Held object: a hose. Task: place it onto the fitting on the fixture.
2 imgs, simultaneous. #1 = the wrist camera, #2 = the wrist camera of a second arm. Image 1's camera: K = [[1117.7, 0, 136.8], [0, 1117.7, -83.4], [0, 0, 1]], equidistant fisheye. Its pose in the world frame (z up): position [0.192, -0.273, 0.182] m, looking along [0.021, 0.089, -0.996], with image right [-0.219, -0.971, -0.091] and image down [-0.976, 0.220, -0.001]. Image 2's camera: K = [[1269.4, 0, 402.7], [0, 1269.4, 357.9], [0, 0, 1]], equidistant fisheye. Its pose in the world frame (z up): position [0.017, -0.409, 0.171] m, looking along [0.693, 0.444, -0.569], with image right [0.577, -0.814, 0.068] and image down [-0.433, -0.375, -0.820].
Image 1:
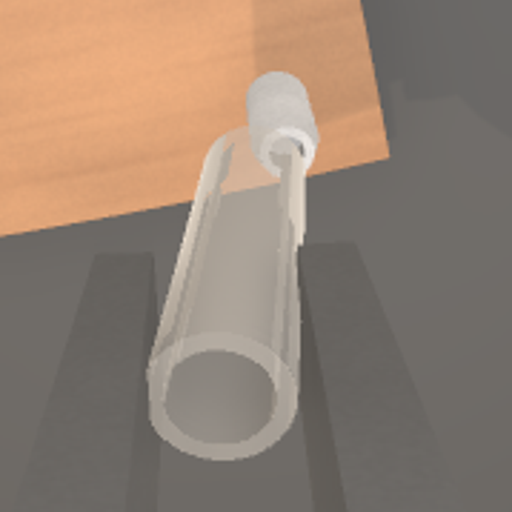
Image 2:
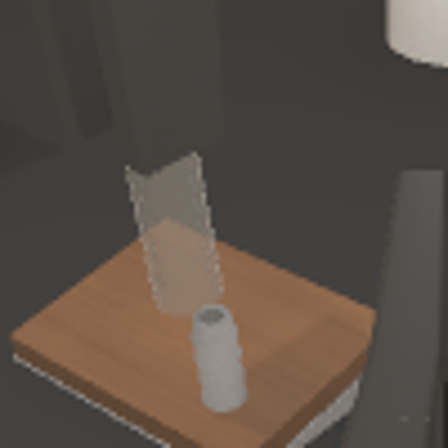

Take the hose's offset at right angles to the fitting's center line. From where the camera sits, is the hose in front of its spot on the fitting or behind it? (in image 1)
behind
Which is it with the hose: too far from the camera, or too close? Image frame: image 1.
Too far from the camera, 0.7 mm.
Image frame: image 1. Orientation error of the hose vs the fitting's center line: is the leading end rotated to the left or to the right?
Right
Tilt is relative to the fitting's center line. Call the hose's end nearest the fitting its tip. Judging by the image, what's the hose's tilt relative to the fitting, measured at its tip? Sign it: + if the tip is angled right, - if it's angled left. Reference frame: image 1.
5°
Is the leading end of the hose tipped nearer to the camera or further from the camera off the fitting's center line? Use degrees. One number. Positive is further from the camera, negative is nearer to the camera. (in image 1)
2
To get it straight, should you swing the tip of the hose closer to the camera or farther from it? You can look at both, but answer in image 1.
closer
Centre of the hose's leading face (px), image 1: [254, 172]
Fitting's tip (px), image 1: [287, 153]
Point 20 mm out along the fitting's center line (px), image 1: [300, 218]
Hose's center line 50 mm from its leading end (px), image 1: [222, 383]
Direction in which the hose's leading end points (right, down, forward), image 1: [0.15, -0.14, 0.98]
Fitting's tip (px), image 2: [211, 316]
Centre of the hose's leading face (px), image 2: [189, 297]
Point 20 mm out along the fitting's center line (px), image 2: [197, 230]
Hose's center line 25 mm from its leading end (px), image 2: [165, 181]
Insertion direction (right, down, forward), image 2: [0.03, 0.74, 0.68]
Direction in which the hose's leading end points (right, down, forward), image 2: [0.08, 0.79, 0.61]
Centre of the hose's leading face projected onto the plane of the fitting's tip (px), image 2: [192, 309]
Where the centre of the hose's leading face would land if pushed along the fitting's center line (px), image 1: [253, 164]
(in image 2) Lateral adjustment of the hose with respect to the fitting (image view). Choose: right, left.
Right
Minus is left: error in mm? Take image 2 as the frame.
-3.4 mm
